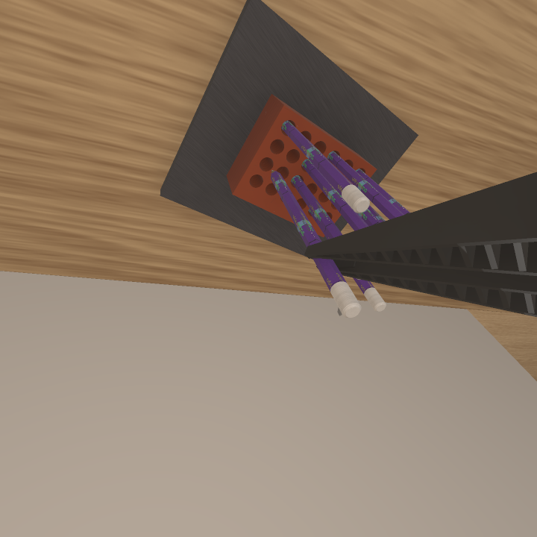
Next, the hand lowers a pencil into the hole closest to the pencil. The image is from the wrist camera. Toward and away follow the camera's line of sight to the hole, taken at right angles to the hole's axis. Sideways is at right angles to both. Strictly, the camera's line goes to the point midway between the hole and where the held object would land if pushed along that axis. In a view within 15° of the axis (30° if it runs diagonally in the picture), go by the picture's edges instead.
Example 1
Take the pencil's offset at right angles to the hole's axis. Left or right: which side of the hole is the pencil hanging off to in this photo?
right
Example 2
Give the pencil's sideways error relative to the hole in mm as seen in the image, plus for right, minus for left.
+1.3 mm
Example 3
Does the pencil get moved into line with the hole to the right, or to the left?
left
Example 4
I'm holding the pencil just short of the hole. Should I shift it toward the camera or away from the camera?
I should shift it toward the camera.
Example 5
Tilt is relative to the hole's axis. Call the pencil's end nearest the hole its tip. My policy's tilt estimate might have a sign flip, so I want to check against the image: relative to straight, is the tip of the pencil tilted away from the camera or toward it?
The tip is tilted away from the camera.
